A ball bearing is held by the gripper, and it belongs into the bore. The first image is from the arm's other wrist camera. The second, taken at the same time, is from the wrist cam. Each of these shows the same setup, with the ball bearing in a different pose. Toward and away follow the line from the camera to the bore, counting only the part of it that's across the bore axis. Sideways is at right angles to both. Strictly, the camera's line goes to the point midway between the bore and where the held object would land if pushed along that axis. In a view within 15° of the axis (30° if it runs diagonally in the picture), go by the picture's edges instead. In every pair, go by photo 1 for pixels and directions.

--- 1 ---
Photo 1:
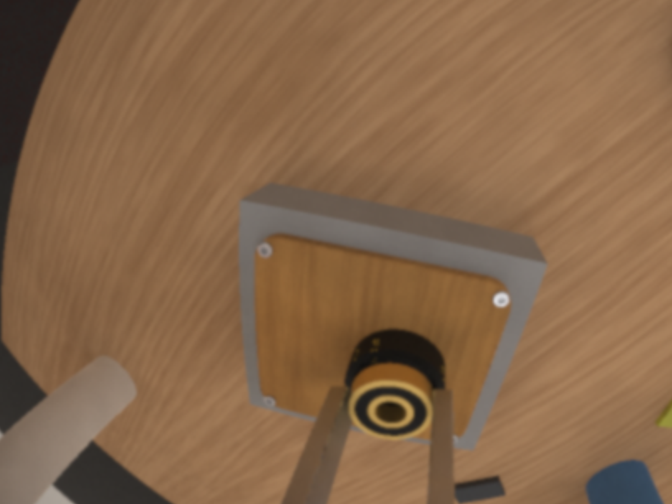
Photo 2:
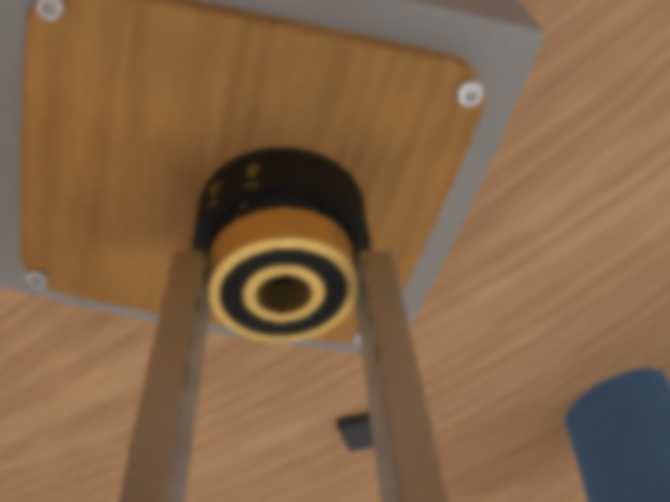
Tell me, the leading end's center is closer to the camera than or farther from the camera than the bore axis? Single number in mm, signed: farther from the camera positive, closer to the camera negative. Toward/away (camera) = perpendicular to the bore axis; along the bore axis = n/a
-2.2
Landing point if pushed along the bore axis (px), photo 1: (393, 385)

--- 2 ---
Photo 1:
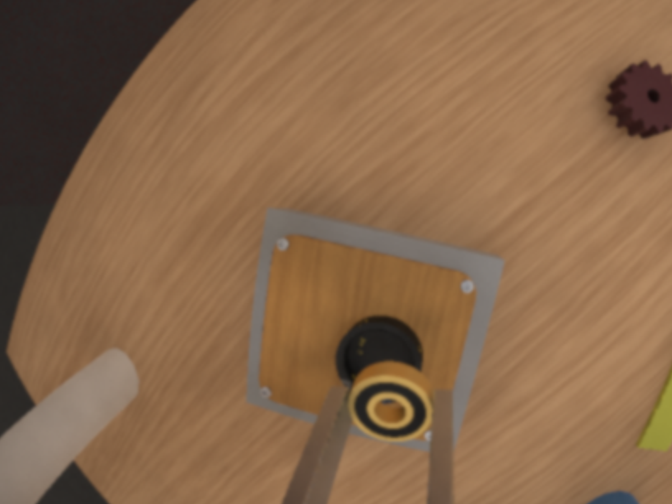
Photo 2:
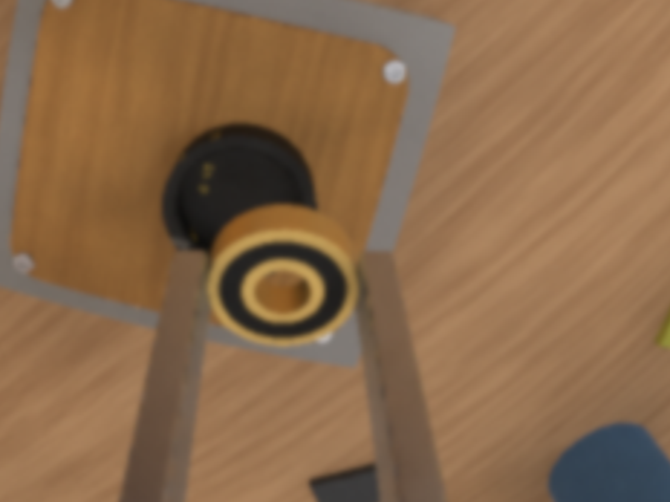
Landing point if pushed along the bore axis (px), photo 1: (401, 367)

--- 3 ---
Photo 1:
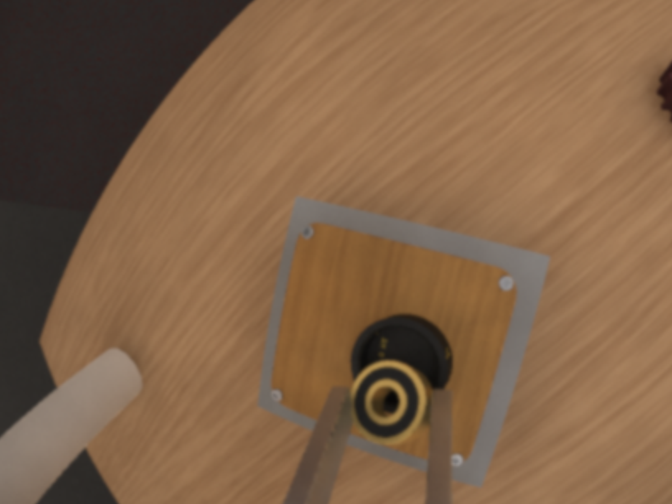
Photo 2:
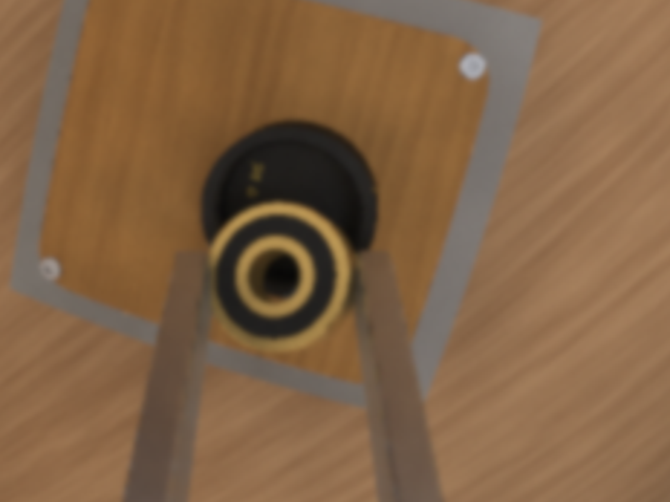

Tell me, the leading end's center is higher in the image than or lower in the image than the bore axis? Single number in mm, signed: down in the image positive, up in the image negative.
12.8
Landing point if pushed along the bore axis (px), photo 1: (401, 398)

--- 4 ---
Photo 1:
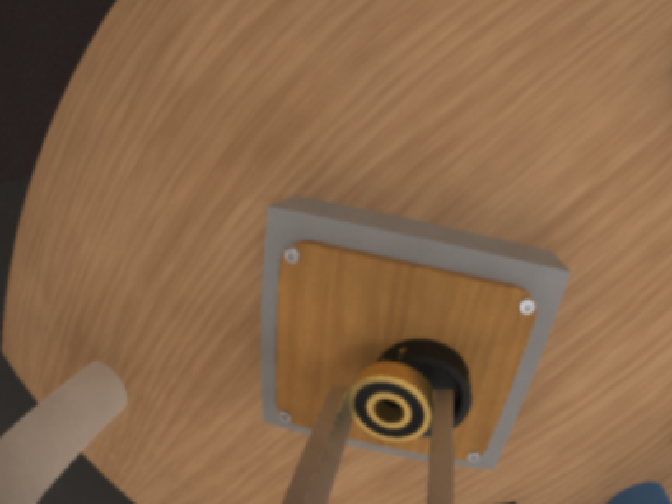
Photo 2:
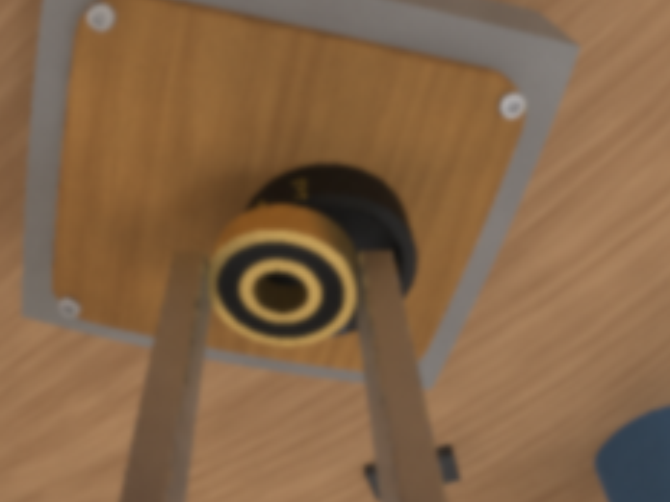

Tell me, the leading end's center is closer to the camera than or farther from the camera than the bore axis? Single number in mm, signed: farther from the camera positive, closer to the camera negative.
-1.5
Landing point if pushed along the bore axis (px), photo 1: (395, 393)

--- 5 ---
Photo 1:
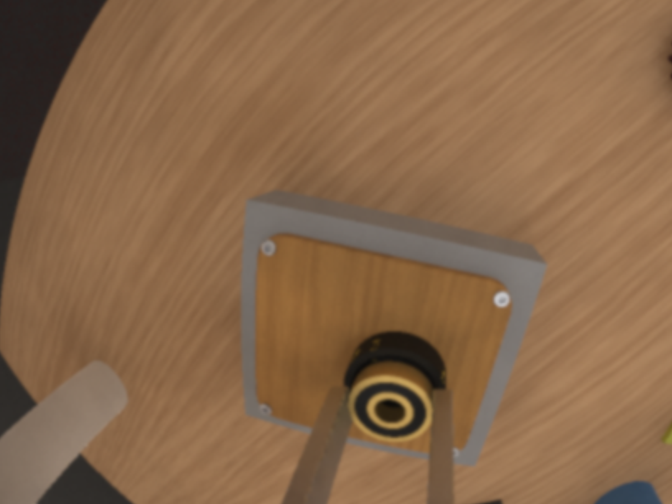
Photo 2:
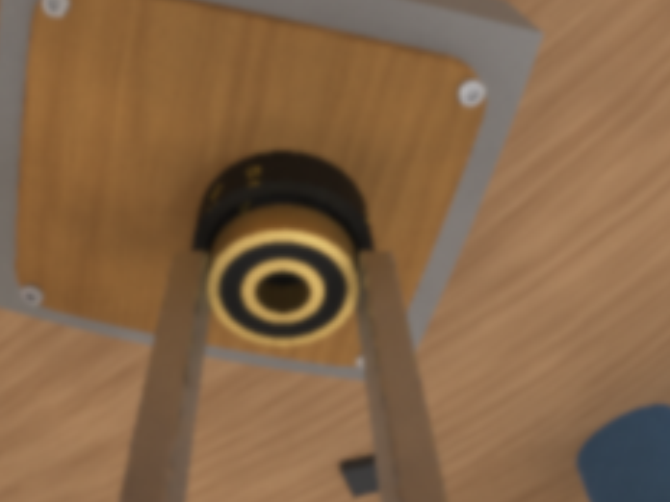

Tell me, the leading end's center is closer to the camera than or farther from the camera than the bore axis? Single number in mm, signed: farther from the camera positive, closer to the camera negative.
0.0
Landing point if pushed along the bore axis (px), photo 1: (393, 392)
